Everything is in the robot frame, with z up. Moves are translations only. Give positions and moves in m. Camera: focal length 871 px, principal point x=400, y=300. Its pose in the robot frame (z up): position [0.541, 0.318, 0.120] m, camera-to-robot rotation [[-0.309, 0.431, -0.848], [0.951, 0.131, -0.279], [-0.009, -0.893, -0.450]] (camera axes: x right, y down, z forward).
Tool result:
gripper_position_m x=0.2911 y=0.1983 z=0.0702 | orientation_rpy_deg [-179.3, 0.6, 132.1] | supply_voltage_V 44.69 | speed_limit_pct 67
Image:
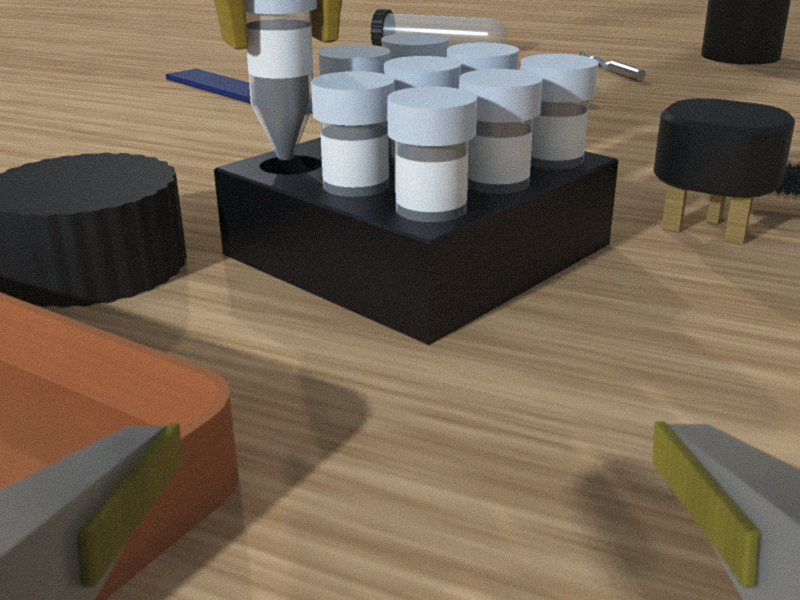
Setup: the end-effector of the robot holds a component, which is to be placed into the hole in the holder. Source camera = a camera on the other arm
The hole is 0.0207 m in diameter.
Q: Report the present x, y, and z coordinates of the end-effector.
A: x=0.2911 y=0.1983 z=0.0702

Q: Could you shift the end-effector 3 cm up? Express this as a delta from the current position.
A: x=0.0000 y=0.0000 z=0.0300
